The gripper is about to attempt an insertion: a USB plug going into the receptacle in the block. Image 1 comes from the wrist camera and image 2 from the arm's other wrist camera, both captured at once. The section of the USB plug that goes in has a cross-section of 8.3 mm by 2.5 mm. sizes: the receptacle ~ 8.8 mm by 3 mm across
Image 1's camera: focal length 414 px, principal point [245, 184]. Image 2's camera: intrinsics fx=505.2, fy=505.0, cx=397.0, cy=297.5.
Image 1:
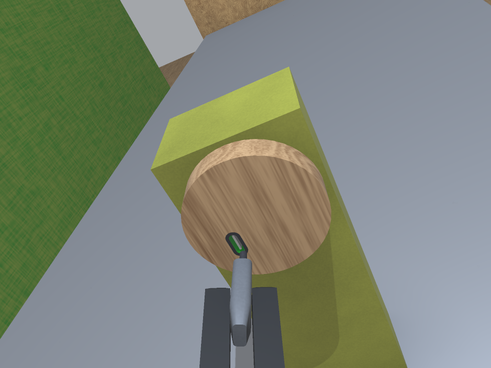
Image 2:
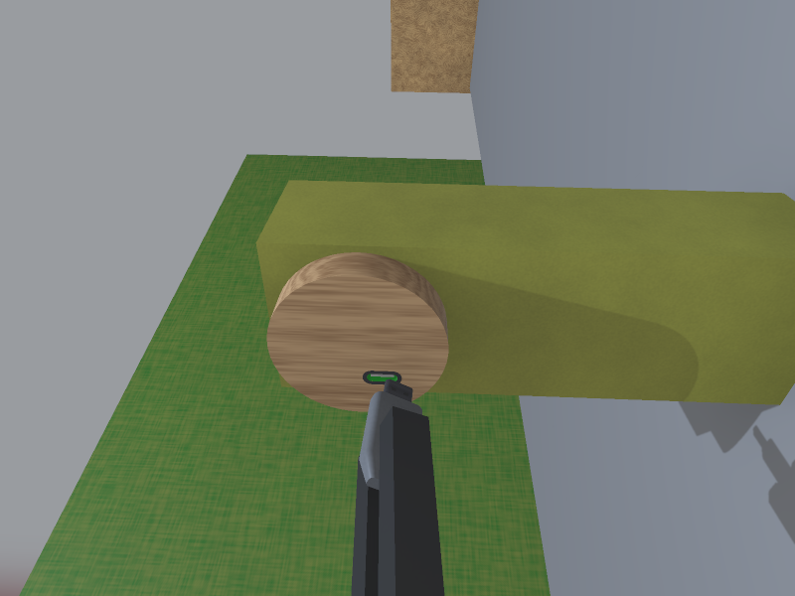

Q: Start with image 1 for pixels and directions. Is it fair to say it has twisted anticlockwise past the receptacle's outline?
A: No
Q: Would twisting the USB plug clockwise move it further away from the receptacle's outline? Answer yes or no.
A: Yes
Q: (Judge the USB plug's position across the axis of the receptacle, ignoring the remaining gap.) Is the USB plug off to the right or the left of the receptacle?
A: It's off to the right.
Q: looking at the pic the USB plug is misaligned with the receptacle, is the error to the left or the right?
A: to the right
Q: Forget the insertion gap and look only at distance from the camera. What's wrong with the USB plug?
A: Too far from the camera.
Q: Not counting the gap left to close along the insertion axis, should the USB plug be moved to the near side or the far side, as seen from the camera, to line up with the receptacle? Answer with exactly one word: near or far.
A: near
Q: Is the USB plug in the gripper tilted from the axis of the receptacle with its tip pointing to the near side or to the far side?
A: far side
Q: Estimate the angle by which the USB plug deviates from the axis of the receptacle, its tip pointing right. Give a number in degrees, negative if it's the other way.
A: 1.5
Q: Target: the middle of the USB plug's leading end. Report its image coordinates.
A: [243, 259]
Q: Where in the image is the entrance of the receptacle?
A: [236, 244]
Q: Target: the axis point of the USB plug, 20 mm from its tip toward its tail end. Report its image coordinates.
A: [241, 303]
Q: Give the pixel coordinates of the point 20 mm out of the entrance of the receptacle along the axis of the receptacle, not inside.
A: [235, 288]
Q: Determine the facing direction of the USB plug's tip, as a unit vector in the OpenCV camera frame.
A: [0.03, -0.50, 0.87]
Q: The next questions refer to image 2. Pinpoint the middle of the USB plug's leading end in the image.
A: [399, 385]
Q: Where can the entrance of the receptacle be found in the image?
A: [382, 377]
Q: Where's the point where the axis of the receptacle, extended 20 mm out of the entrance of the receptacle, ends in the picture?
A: [377, 434]
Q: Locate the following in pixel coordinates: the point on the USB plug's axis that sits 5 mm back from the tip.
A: [397, 398]
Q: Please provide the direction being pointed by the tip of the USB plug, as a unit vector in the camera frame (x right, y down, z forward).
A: [0.10, -0.59, 0.80]
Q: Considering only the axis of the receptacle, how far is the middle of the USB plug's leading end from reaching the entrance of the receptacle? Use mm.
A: 3.0 mm
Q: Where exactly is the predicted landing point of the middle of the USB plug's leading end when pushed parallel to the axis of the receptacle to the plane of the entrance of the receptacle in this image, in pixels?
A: [399, 377]
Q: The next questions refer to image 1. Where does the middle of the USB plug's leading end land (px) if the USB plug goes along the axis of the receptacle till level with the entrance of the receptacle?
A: [243, 253]
